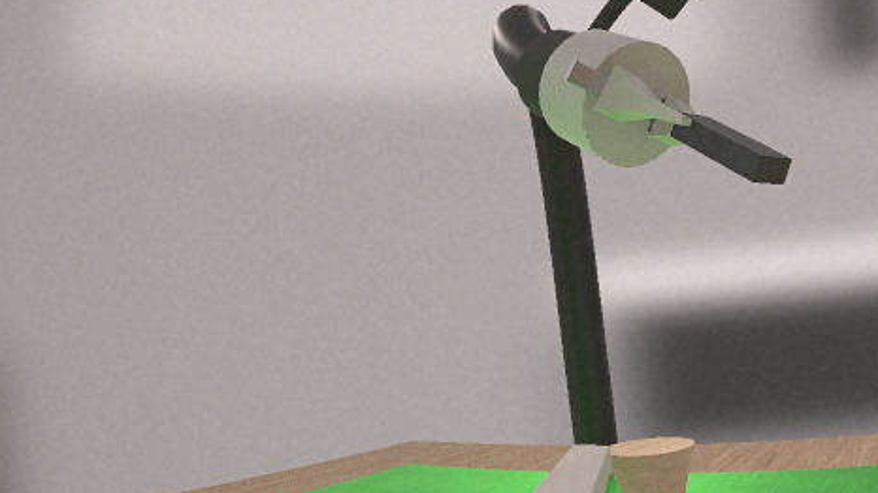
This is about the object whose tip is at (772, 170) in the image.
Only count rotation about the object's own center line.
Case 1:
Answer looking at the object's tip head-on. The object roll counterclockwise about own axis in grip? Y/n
yes
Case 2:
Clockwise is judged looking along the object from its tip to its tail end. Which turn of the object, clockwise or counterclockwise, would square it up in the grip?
clockwise
